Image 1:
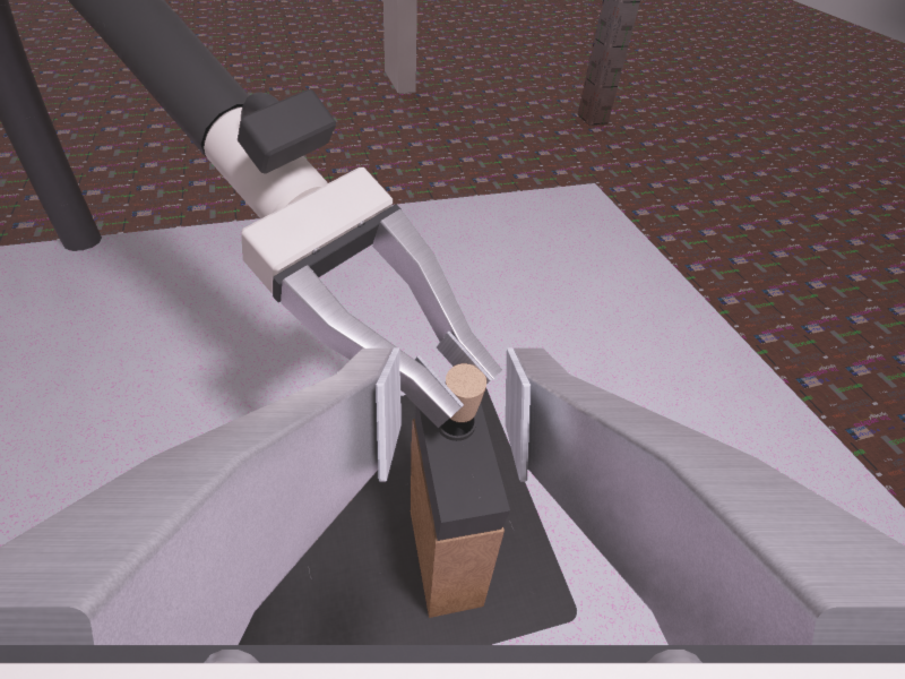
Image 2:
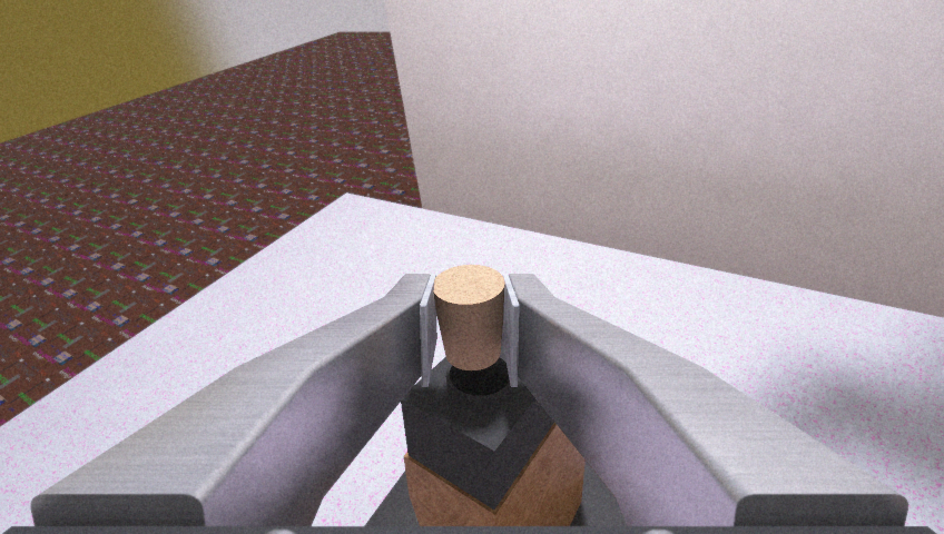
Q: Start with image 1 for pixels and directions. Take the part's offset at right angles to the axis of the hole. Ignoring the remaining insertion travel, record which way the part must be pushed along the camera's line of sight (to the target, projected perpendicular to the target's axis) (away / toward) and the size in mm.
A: Toward, 2 mm

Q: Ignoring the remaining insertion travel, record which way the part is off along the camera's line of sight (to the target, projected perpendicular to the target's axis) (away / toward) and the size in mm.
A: Away, 2 mm

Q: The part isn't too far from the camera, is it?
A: Yes, it is.

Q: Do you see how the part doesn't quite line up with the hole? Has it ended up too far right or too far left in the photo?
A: It's ended up too far right.

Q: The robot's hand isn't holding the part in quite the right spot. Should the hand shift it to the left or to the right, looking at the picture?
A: It should shift it to the left.

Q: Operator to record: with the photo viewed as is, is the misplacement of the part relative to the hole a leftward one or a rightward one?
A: Rightward

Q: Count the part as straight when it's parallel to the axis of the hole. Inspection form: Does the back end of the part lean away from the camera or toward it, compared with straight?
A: The back end leans 1.9° away from the camera.
